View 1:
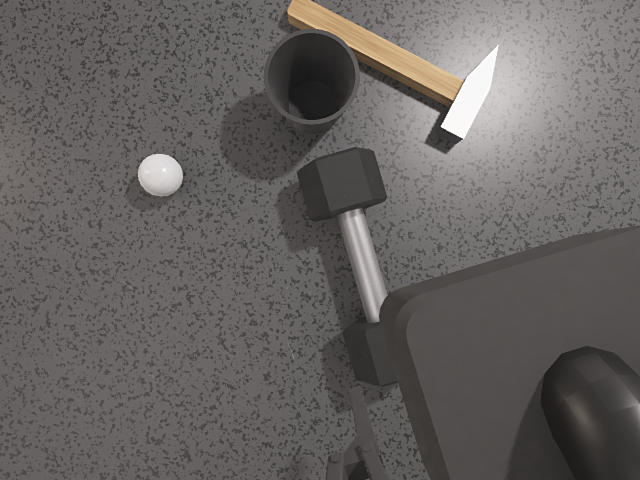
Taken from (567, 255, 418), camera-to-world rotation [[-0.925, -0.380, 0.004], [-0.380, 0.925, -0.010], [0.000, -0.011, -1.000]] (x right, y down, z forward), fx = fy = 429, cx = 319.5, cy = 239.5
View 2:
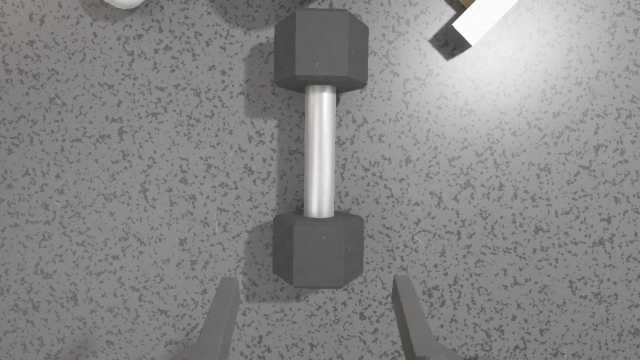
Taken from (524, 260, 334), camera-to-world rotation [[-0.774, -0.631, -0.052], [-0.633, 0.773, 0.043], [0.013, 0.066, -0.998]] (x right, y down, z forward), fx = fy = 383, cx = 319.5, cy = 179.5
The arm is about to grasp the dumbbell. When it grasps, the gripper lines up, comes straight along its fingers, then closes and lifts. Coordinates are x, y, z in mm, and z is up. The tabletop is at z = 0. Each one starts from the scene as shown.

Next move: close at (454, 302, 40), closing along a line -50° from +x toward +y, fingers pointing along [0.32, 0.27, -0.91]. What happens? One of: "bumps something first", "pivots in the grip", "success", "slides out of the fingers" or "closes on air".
slides out of the fingers

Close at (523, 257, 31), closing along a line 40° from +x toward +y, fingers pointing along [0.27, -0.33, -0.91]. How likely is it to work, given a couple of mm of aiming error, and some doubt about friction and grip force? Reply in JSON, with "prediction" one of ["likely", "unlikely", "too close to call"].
{"prediction": "too close to call"}
